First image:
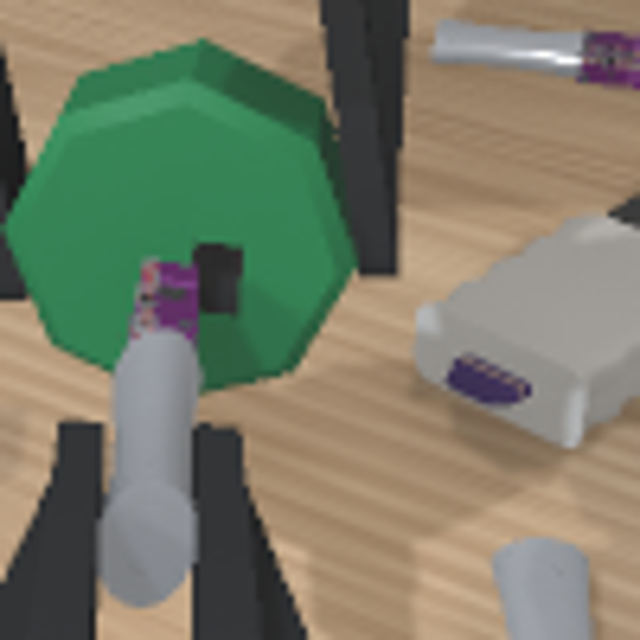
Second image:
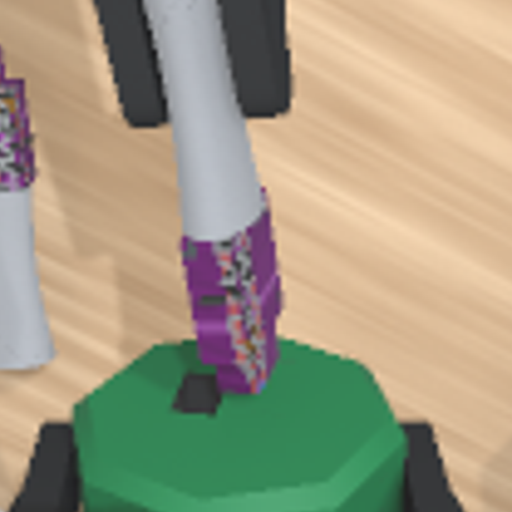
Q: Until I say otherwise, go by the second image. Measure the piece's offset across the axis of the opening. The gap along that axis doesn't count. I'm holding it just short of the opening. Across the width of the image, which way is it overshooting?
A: To the right.
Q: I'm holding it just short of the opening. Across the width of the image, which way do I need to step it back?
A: To the left.
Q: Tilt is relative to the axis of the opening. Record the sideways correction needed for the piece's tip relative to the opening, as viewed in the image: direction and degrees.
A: Left, 6.7°
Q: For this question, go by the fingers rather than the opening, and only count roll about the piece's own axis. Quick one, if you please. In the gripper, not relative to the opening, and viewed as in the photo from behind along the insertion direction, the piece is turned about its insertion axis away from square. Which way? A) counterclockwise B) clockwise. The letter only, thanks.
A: B
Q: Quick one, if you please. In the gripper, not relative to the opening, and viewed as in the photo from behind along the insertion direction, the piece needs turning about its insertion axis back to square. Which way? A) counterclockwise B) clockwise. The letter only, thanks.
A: A
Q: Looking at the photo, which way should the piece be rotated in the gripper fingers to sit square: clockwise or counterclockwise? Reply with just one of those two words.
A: counterclockwise
